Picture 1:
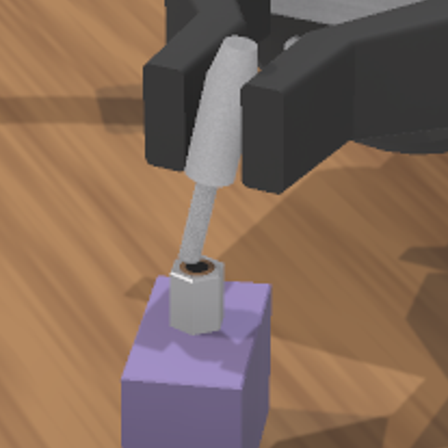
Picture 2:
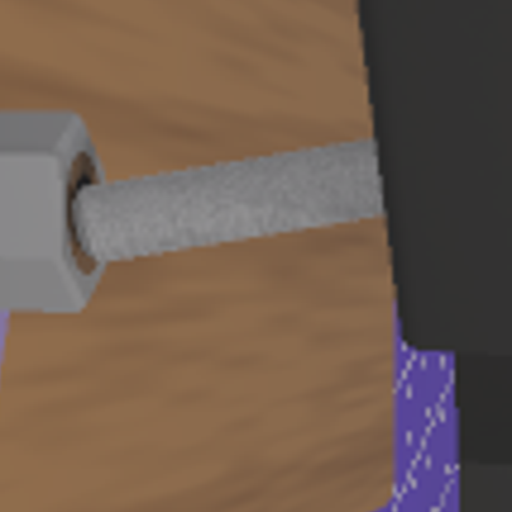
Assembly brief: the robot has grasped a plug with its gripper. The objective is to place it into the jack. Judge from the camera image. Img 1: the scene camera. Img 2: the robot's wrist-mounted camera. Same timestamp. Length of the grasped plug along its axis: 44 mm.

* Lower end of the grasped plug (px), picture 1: (188, 260)
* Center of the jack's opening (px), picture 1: (197, 267)
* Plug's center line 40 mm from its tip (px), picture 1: (235, 64)
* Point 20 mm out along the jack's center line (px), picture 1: (197, 169)
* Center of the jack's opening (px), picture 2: (84, 213)
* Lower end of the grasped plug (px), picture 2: (81, 226)
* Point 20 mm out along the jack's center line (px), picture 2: (454, 225)
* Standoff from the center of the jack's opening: 0 mm
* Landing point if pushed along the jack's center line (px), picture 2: (72, 226)
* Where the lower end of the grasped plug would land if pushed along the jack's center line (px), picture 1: (188, 262)
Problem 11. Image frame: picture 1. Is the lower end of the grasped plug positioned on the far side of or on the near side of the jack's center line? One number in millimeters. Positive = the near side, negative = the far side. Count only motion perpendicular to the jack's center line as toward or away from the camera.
-2
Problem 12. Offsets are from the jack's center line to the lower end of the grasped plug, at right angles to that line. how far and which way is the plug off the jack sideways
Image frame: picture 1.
2 mm left
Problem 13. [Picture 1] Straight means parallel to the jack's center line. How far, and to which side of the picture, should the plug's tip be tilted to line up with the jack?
12° to the right
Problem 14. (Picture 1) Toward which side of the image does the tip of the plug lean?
Left
